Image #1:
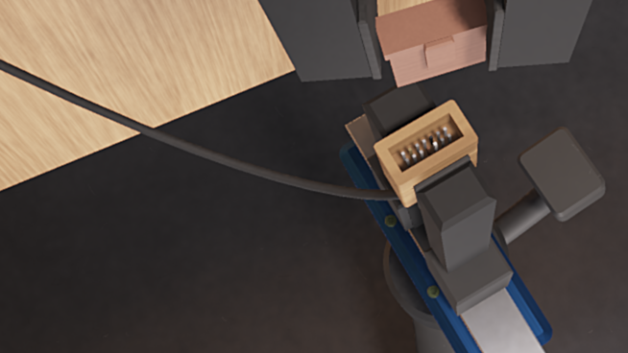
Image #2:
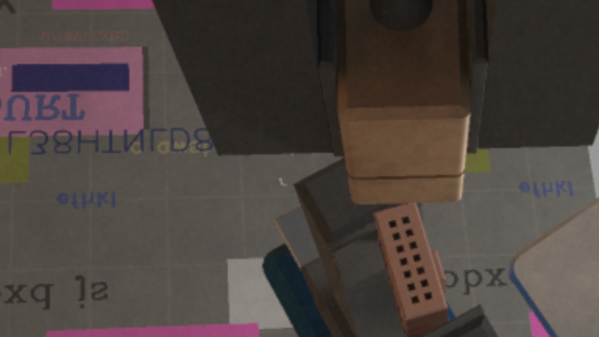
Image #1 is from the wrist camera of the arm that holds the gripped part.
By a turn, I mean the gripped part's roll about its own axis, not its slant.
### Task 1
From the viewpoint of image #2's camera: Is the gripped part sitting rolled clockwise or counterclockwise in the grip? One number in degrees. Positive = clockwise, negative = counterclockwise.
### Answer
12.9

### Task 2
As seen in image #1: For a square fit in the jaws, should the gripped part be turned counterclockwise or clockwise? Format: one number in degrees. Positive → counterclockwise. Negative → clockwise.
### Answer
-12.9
